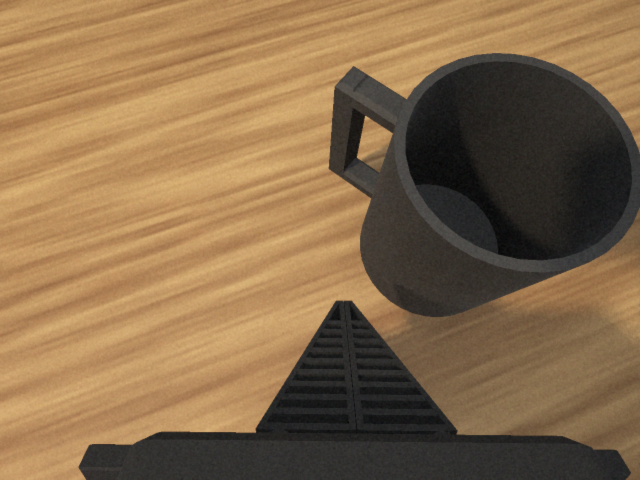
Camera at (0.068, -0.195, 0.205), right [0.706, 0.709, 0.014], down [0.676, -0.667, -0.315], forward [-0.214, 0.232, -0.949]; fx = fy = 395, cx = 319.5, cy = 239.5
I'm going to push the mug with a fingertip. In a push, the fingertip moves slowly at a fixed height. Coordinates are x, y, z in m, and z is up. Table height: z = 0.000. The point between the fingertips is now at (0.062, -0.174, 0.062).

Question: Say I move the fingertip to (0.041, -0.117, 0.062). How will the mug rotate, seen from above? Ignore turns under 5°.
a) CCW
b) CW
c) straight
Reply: b
